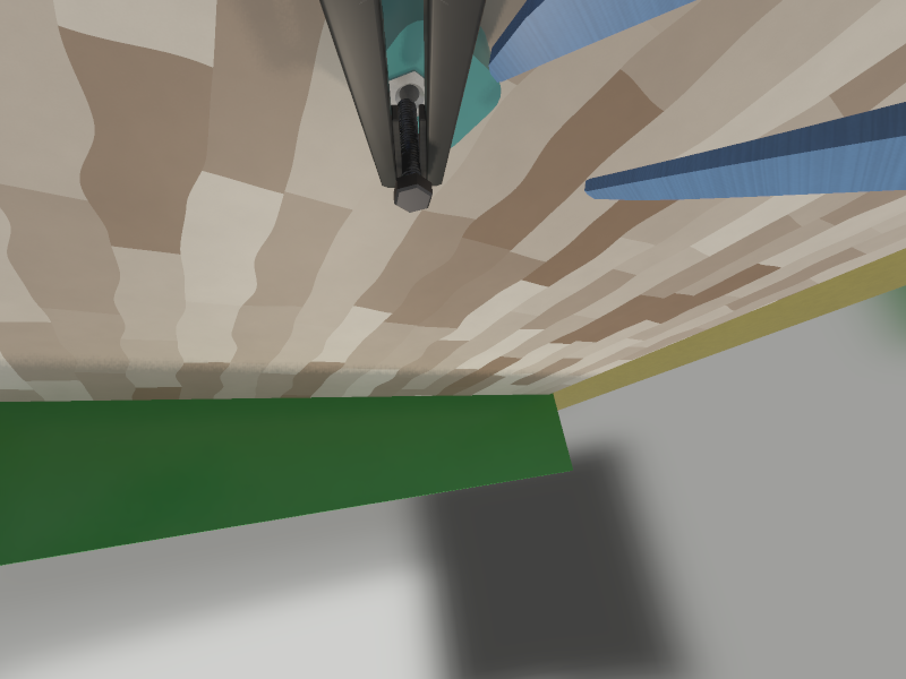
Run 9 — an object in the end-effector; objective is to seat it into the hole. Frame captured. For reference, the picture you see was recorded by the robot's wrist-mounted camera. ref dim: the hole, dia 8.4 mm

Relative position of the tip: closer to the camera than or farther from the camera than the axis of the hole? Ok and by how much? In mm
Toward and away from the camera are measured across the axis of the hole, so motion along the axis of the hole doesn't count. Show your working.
Tip at [406, 107], hole at [409, 97]
Gap along the axis ≈ 8.9 mm
Pushed straight in, it lands at [403, 91]
Its miss has a component of 7.1 px closer to the camera
Scale that way ≈ 2.27 px/mm
Offset = 7.1 / 2.27 = 3.1 mm
So: 3.1 mm closer

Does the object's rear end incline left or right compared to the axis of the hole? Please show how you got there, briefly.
Tip at [406, 107]
30 mm back along its center line: [410, 163]
If it were straight, that would be at [416, 165]
The difference has a component of 5.8 px left
At about 2.71 px/mm, that's 5.8 / 2.71 = 2.1 mm
Its rear end leans asin(2.1 / 30) = 4° that way, so its tip points right
So: Left

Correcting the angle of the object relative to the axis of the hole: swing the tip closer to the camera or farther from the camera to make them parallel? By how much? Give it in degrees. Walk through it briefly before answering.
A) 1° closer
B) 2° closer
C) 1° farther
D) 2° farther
If it were straight, the object would be seen about 39° from end-on
It's seen about 37° from end-on
Its rear end leans 39 - 37 = 2° closer to the camera, so its tip points farther from the camera
So: B

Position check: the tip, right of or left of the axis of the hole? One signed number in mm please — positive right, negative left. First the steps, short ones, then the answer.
Tip at [406, 107], hole at [409, 97]
Gap along the axis ≈ 8.9 mm
Pushed straight in, it lands at [403, 91]
Its miss has a component of 5.0 px left
Scale that way ≈ 2.46 px/mm
Offset = 5.0 / 2.46 = 2.0 mm
So: -2.0
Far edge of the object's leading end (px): [408, 115]
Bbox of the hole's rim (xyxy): [399, 87, 420, 106]
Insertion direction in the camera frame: [-0.17, -0.92, 0.36]
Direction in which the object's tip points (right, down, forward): [-0.09, -0.92, 0.39]
